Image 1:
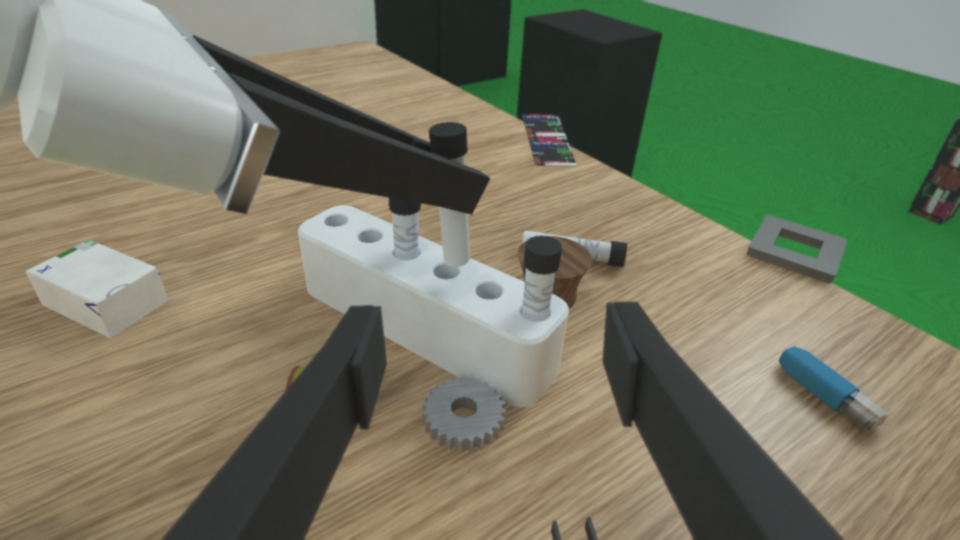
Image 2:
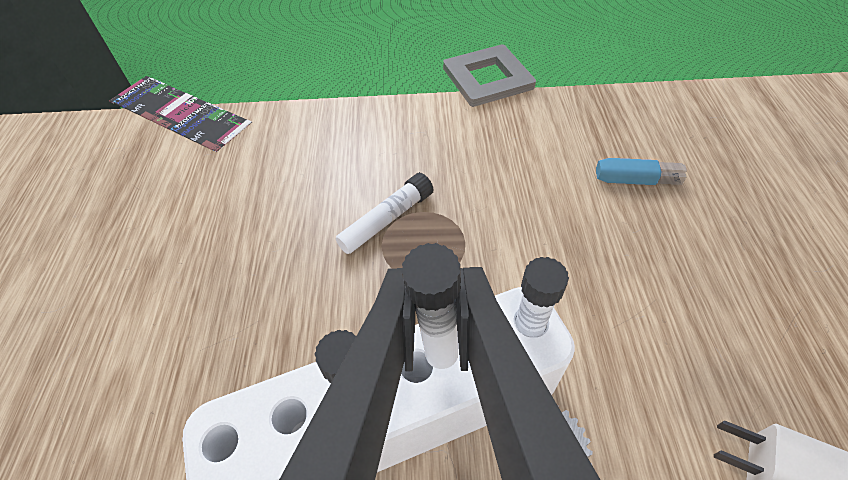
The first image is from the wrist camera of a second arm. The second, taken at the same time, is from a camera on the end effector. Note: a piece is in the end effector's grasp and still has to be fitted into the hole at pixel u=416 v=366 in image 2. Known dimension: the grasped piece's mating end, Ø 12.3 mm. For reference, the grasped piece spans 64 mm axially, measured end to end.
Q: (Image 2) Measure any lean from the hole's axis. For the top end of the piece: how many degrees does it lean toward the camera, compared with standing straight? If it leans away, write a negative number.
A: +3.4°
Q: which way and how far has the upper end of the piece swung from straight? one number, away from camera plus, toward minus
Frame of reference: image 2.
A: -3.4°
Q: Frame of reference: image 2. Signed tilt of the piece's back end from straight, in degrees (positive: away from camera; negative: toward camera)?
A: -3.4°
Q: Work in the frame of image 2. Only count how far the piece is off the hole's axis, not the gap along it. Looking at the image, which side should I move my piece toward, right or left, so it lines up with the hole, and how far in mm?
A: Left, 9.9 mm
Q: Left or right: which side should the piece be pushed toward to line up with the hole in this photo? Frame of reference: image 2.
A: left
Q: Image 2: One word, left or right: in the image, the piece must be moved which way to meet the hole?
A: left
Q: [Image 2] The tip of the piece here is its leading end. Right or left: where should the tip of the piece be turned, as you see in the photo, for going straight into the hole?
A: left
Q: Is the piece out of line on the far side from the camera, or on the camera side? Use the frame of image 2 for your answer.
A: On the camera side, 0.6 mm.
